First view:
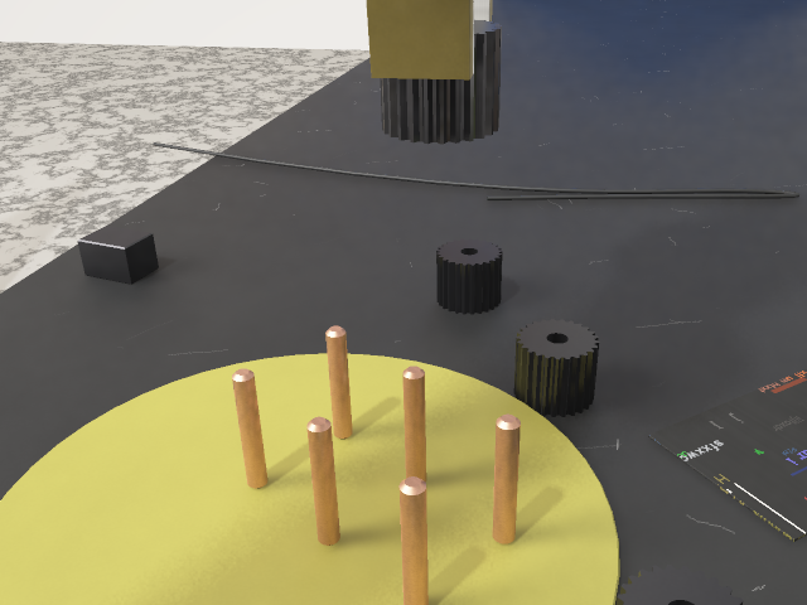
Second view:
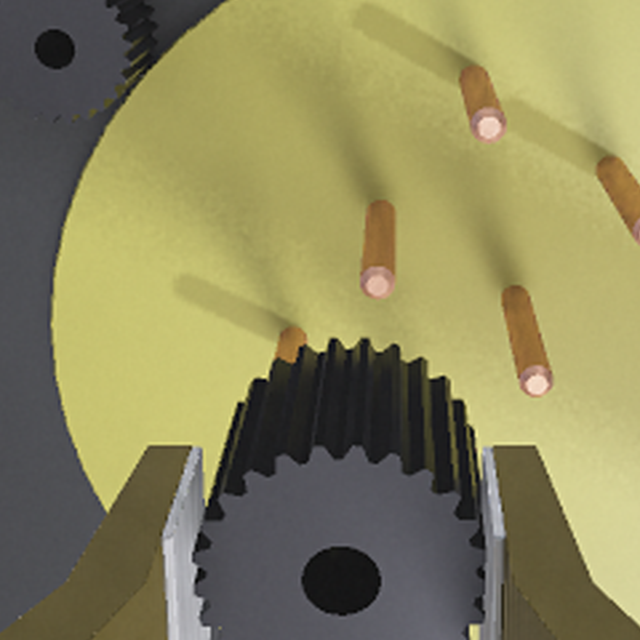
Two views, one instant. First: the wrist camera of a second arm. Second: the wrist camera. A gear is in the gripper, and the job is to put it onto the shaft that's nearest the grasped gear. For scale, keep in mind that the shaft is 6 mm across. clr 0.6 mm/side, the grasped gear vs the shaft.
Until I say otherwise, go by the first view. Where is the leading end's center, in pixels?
(440, 127)
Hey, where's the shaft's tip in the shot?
(413, 369)
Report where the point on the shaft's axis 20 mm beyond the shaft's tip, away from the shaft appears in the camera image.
(412, 303)
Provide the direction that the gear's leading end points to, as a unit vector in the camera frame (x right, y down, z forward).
[0.03, 0.89, 0.46]
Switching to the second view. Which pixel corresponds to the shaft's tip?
(377, 285)
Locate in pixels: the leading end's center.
(351, 451)
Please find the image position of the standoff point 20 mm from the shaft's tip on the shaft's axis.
(374, 335)
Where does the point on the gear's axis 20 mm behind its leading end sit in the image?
(342, 564)
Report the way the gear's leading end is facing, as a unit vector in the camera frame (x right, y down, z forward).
[0.00, -0.25, 0.97]
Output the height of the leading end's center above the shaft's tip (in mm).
66.3 mm
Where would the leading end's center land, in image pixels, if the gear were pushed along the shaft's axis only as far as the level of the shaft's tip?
(368, 243)
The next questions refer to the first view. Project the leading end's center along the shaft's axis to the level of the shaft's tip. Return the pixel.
(441, 368)
